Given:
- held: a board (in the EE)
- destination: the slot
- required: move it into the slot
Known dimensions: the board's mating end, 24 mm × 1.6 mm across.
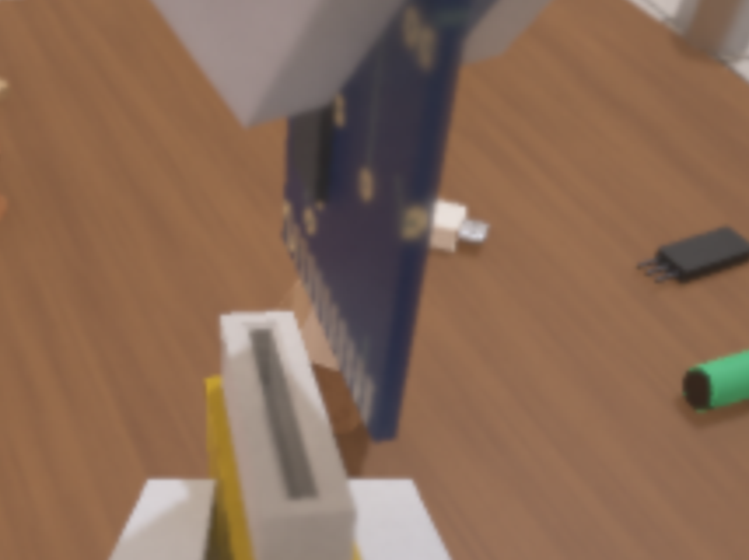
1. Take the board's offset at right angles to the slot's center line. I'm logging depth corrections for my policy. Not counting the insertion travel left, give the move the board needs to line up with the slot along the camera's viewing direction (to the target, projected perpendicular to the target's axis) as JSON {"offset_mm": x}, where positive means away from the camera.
{"offset_mm": -0.8}
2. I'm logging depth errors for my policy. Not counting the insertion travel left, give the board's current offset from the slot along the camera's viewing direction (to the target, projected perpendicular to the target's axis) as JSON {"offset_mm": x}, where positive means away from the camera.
{"offset_mm": 0.8}
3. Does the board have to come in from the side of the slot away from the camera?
Yes
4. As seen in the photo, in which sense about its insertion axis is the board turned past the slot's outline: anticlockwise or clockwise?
anticlockwise
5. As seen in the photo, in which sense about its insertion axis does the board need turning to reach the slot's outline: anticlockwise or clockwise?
clockwise
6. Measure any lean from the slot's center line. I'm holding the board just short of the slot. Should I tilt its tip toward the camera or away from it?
Toward the camera.
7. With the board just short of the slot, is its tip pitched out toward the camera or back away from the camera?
Back away from the camera
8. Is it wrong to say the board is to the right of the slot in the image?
No
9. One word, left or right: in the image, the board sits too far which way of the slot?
right
